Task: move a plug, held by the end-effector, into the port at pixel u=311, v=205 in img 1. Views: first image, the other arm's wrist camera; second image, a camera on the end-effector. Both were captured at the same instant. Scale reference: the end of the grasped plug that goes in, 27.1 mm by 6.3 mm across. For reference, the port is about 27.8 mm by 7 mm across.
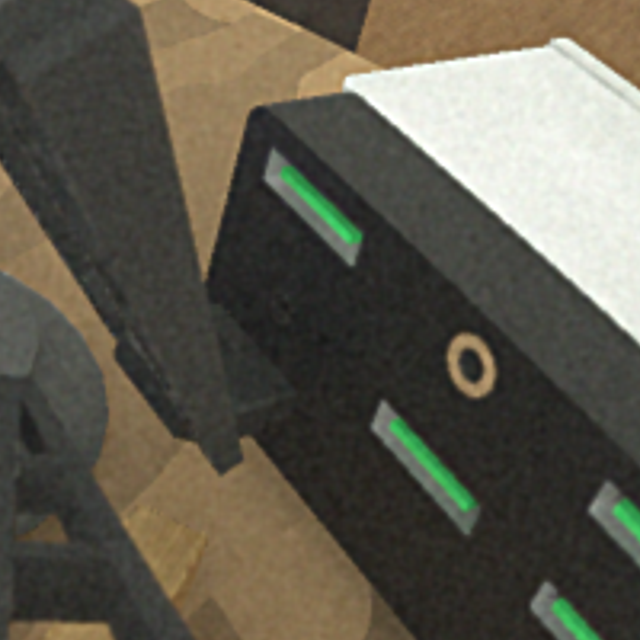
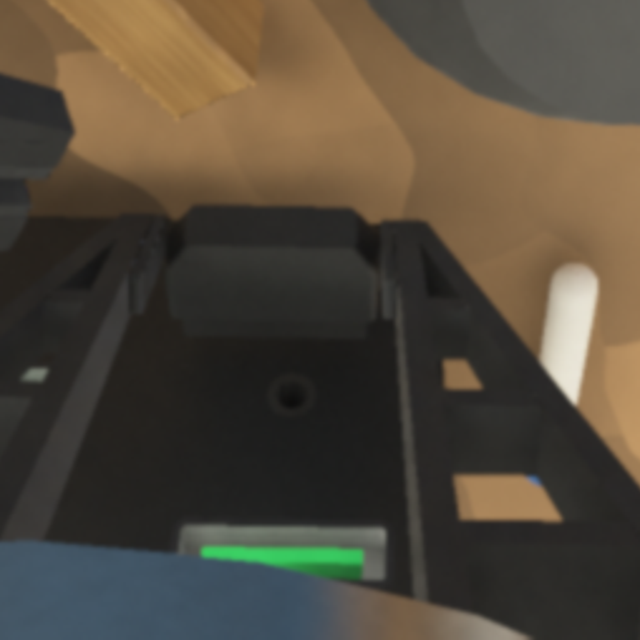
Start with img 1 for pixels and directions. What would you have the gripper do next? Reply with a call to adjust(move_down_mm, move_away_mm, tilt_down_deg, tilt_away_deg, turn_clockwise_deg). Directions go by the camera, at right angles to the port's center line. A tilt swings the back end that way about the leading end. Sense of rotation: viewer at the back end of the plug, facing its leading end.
adjust(-24.6, -22.4, 2, 3, 0)
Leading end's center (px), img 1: (253, 358)
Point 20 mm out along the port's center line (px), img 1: (220, 226)
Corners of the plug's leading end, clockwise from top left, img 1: (219, 302), (299, 392), (288, 417), (211, 326)
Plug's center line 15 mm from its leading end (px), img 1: (189, 373)
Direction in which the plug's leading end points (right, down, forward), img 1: [0.85, -0.12, 0.51]
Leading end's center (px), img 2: (276, 319)
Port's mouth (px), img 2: (282, 552)
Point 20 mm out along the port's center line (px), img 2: (280, 479)
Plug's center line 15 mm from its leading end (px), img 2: (273, 264)
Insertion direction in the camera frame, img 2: [-0.05, 0.74, 0.68]
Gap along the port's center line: 0.6 cm
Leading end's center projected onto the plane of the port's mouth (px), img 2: (277, 340)
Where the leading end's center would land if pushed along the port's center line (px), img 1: (276, 351)
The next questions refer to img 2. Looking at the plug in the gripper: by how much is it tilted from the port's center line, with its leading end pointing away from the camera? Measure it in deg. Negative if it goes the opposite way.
3.7
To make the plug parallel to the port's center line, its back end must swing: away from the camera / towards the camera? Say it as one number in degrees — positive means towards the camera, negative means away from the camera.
-3.7
